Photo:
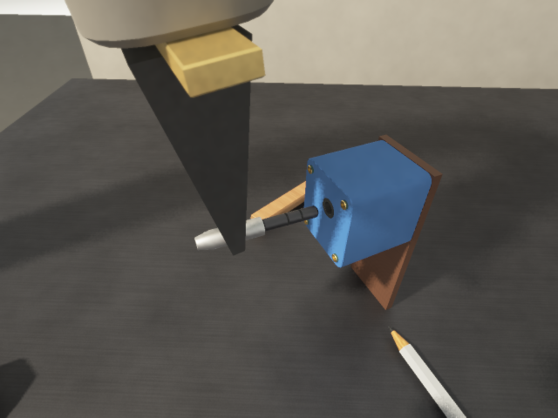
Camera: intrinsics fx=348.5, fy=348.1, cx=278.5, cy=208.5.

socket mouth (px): (328, 208)
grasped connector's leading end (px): (316, 210)
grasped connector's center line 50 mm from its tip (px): (222, 236)
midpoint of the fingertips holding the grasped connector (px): (232, 241)
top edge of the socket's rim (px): (326, 201)
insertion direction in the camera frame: [0.90, -0.27, 0.33]
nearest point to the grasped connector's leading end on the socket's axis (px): (317, 211)
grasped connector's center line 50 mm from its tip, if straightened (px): (223, 240)
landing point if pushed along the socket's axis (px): (327, 207)

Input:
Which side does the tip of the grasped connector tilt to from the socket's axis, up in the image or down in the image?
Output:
down

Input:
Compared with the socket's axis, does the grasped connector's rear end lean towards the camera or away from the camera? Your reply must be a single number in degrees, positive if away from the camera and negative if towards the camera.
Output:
2

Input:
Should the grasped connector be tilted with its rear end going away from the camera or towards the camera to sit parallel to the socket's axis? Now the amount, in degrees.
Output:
towards, 2°
